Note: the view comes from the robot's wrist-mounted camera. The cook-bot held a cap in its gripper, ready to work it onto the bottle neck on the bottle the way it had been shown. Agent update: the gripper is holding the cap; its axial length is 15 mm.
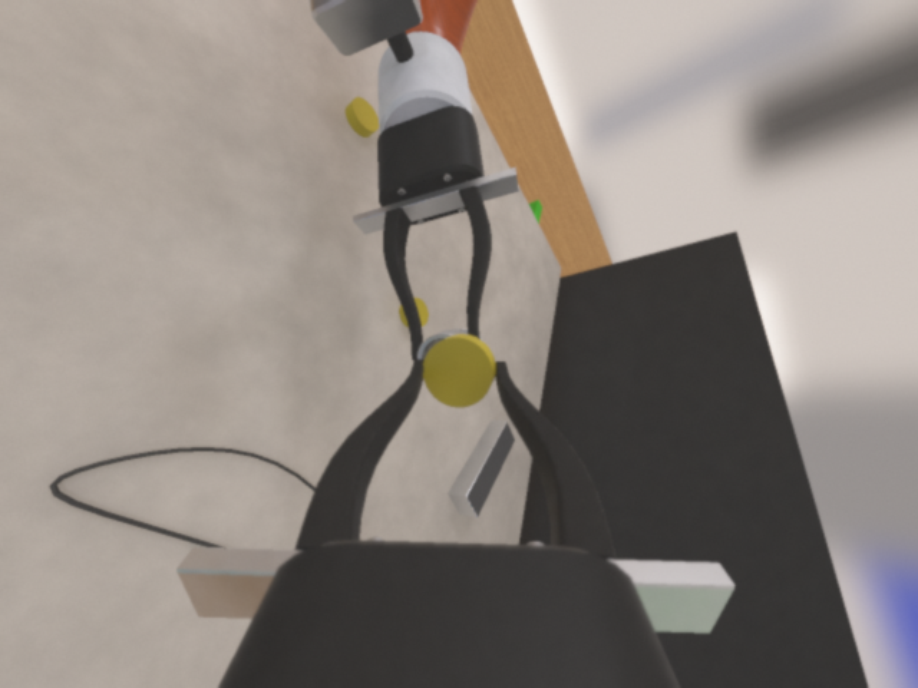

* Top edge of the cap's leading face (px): [462, 334]
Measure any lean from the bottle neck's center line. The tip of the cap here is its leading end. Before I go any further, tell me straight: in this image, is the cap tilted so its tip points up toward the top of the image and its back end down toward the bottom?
Yes
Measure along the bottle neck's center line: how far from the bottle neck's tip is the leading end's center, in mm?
Hard to tell from nearly end-on: probably 0 to 17 mm. A look from the side would settle it.
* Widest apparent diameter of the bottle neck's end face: 51 px
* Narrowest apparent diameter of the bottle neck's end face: 49 px
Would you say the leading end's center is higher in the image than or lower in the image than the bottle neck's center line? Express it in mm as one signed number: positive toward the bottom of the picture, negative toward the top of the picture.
3.5
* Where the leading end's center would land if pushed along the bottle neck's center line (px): [464, 366]
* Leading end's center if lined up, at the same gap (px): [440, 360]
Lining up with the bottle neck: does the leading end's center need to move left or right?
Left
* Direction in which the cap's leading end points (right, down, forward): [0.22, -0.15, 0.96]
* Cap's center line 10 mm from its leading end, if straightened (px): [459, 369]
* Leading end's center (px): [462, 367]
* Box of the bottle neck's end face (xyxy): [417, 334, 468, 385]
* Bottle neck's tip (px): [442, 359]
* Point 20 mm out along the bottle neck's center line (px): [434, 363]
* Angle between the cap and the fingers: 19°
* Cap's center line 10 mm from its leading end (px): [459, 370]
